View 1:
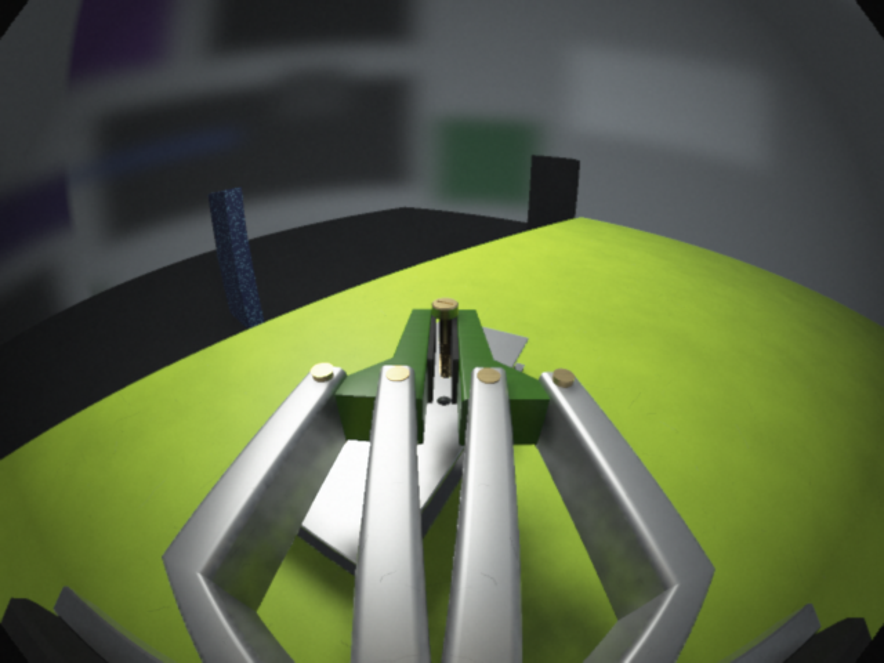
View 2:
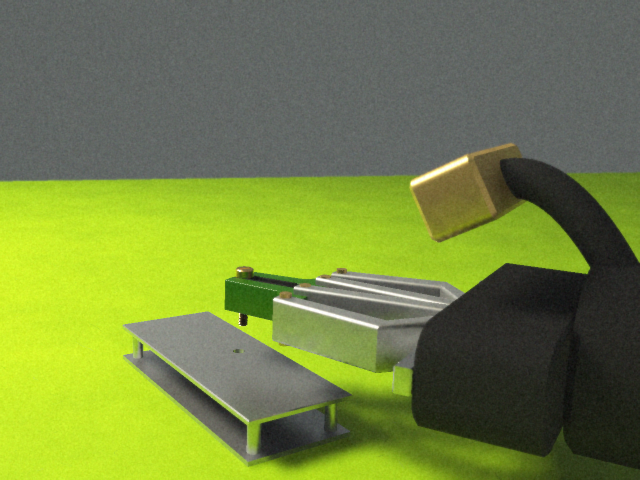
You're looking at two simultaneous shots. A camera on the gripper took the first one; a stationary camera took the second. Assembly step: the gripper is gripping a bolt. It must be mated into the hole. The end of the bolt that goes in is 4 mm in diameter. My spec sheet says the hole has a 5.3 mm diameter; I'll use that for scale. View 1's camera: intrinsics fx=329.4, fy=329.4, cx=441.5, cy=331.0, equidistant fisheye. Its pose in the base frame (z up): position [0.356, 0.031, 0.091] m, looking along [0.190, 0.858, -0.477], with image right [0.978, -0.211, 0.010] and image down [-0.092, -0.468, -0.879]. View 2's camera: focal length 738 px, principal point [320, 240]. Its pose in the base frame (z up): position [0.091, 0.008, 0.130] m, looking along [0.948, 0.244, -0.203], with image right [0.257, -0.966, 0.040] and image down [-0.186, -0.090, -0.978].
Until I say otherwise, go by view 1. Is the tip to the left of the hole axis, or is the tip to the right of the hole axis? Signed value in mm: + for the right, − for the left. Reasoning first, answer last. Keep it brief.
Tip at [445, 375], hole at [444, 400]
Gap along the axis ≈ 12.1 mm
Pushed straight in, it lands at [445, 403]
Its miss has a component of 1.2 px to the right
Scale that way ≈ 2.95 px/mm
Offset = 1.2 / 2.95 = 0.4 mm
Final answer: 0.4
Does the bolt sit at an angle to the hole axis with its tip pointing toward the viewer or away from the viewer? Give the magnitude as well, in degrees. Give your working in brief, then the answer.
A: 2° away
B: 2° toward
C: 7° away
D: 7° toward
If it were straight, the bolt would be seen about 54° from end-on
It's seen about 52° from end-on
Its top leans 54 - 52 = 2° toward the viewer, so its tip points away from the viewer
Final answer: A
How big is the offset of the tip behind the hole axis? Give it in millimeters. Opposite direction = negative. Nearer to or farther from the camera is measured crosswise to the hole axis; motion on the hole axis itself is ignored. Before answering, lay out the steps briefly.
View 1: tip at [445, 375], hole at [444, 400]
View 2: tip at [243, 324], hole at [239, 351]
Let g be the gap along the axis, d the offset away from view 1's camera, and s the offset to the right in view 1
s ≈ 0.4 mm
In view 1 it looks 8.2 mm out along the axis: 0.76 g + 0.65 d = 8.2
In view 2 it looks 1.5 mm across the axis (right is positive): -0.83 d + 0.56 s = 1.5
Solving: g = 12.1 mm, d = -1.5 mm
Final answer: -1.5
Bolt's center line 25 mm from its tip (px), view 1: [444, 303]
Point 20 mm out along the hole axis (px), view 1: [445, 351]
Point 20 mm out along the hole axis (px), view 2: [239, 306]
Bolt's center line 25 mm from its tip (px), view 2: [244, 268]
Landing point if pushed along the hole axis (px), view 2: [242, 351]
